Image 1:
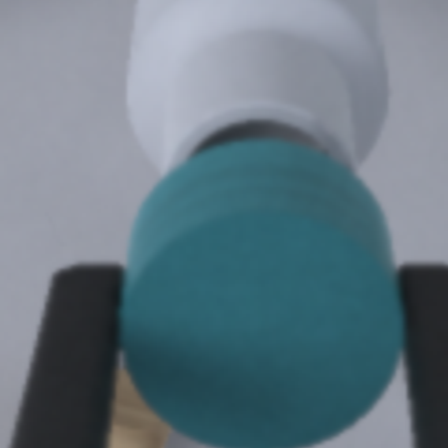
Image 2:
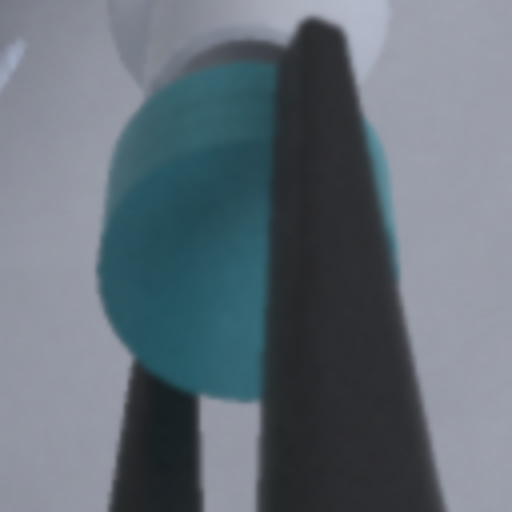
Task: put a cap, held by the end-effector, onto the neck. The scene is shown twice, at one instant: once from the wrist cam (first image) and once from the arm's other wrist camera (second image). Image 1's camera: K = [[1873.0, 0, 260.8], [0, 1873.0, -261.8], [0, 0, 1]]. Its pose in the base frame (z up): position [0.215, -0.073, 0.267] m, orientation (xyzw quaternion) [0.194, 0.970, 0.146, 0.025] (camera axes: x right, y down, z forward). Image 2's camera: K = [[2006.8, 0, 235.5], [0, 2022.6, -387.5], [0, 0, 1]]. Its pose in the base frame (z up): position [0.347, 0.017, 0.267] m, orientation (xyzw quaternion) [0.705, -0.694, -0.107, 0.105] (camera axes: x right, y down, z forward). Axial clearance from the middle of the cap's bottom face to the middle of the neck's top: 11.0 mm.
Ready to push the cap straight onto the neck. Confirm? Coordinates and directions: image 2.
Yes. It's lined up and straight, so push it straight on.
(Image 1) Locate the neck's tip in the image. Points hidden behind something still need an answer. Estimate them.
[259, 192]
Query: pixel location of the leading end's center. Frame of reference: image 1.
[260, 255]
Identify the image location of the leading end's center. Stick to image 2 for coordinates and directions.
[248, 187]
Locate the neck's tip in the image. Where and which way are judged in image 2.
[248, 117]
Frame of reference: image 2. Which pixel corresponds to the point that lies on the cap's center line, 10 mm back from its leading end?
[248, 258]
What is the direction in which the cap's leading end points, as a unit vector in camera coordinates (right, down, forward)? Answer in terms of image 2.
[0.01, -0.30, 0.95]
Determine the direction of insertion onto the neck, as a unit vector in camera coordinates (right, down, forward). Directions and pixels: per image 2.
[0.01, -0.30, 0.96]
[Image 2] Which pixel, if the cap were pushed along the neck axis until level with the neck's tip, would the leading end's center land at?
[248, 117]
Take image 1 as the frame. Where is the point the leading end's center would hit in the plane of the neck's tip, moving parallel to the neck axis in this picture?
[259, 192]
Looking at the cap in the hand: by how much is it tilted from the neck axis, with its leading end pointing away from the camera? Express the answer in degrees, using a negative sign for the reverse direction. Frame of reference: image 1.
0
